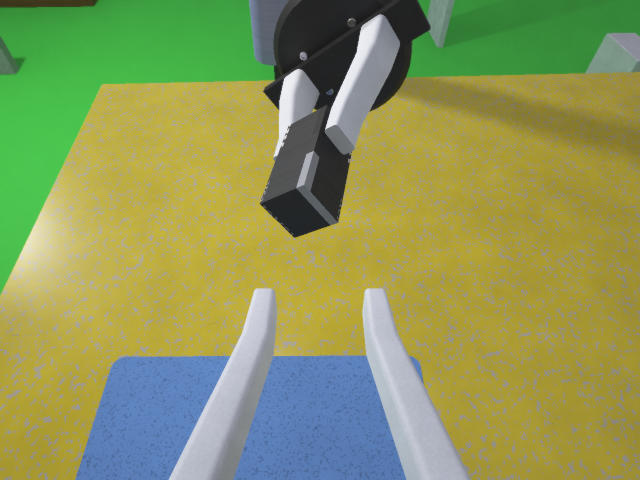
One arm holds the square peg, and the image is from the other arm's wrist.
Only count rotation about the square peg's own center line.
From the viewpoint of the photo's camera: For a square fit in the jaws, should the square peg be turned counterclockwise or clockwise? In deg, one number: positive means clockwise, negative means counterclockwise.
-1
